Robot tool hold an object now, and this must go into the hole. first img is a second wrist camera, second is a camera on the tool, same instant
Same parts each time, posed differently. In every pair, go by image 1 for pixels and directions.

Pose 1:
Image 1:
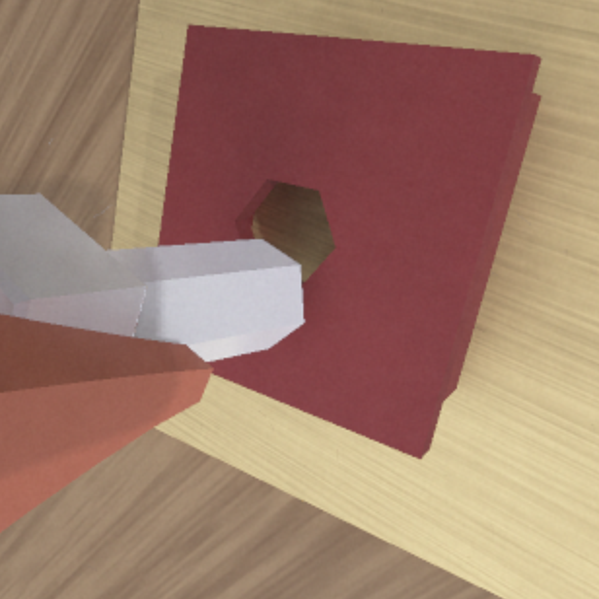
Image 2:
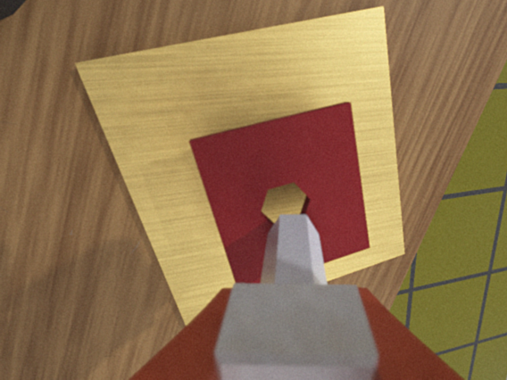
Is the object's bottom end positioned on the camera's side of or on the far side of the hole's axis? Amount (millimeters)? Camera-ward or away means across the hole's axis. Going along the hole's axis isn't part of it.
4.4 mm to the far side
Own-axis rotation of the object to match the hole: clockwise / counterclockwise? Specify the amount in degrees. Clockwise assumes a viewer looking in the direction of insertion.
12° counterclockwise
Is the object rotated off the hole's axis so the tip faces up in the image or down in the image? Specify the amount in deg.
6° down
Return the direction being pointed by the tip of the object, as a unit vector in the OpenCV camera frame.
[0.78, -0.11, 0.61]
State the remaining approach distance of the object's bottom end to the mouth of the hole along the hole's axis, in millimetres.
2.2 mm

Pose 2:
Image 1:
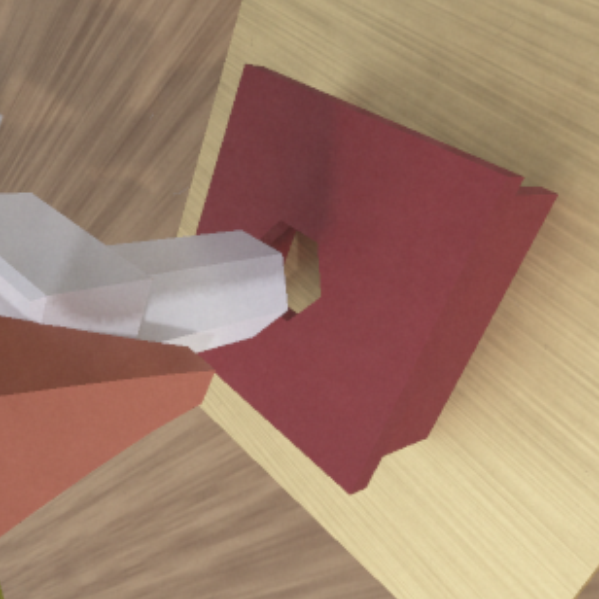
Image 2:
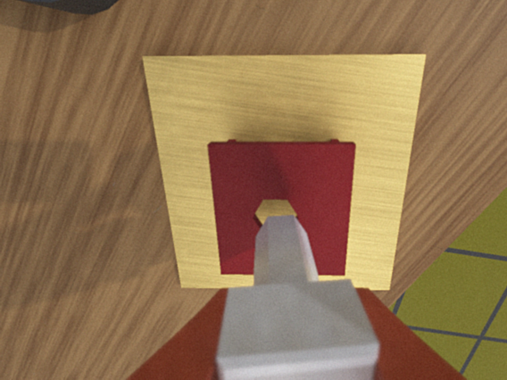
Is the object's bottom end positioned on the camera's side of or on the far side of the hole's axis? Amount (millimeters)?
2.2 mm to the camera's side
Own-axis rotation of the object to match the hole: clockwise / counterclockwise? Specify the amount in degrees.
1° clockwise
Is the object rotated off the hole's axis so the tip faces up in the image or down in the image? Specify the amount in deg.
2° up
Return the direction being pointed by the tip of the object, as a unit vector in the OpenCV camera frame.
[0.72, -0.15, 0.68]
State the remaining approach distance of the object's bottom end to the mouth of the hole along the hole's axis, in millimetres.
11.2 mm
